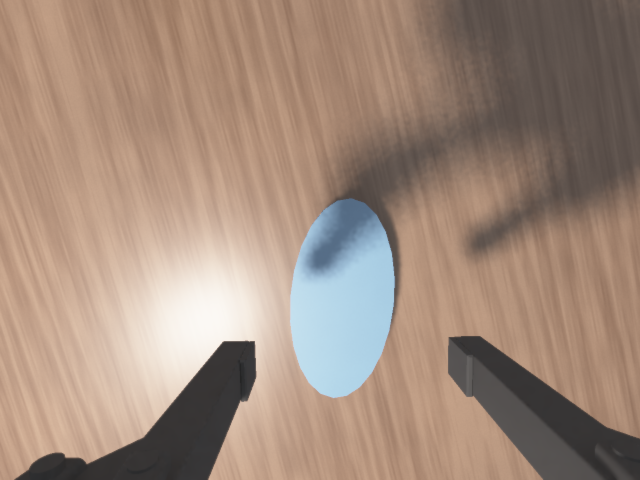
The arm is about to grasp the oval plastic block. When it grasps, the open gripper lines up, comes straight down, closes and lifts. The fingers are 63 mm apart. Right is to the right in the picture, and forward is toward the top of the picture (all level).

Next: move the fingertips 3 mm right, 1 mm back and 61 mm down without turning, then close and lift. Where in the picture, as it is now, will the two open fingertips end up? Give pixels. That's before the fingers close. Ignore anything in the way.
(284, 309) and (409, 306)

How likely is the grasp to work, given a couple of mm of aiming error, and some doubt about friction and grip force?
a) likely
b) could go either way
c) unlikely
b
